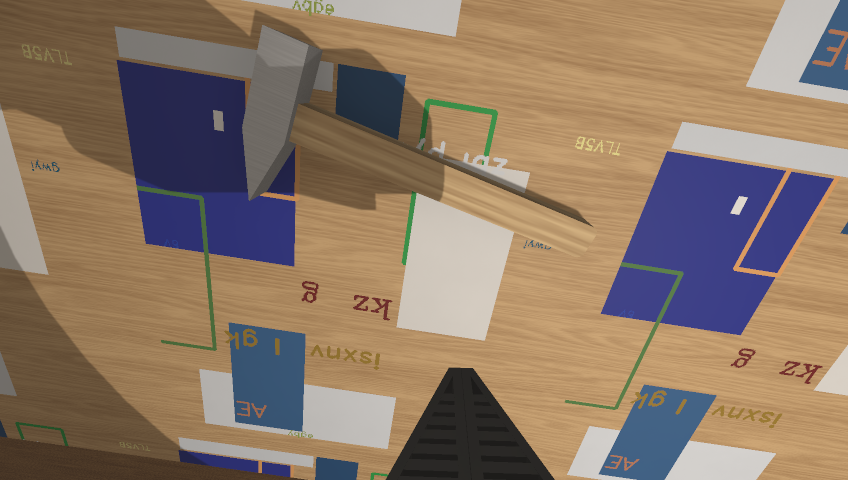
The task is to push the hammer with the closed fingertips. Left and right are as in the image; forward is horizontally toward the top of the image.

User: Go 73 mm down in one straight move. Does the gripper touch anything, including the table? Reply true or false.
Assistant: false
